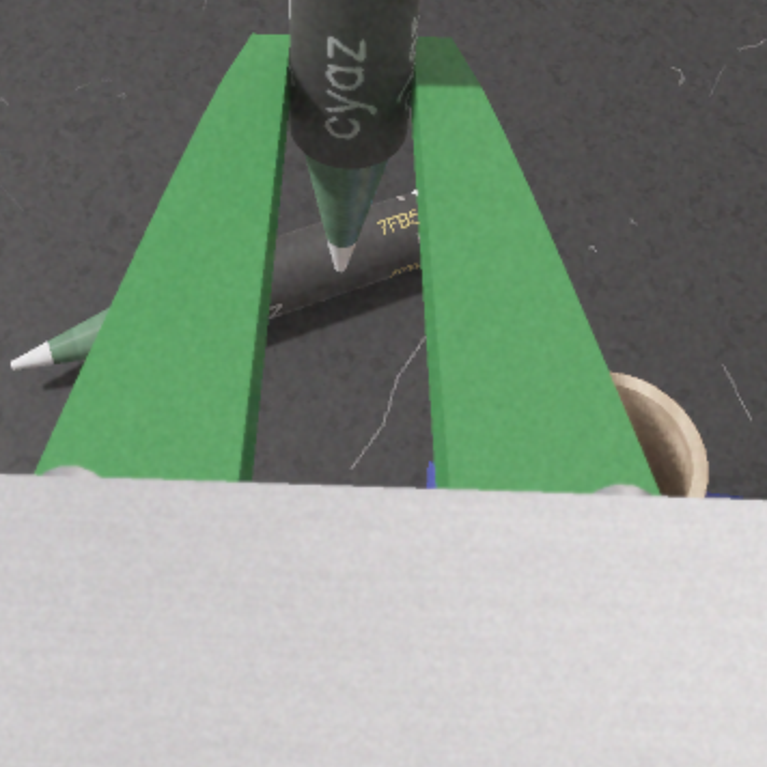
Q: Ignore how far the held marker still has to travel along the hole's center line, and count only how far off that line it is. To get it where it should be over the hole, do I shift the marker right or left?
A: right
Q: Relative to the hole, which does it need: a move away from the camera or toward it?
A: toward
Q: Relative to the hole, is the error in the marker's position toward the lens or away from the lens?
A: Away from the lens
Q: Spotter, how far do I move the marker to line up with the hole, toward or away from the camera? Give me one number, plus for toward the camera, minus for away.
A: +16.0 mm
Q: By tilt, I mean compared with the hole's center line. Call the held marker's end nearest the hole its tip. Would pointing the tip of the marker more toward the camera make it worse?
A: Yes
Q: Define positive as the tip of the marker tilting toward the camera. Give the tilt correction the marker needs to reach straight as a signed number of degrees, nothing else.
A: -2
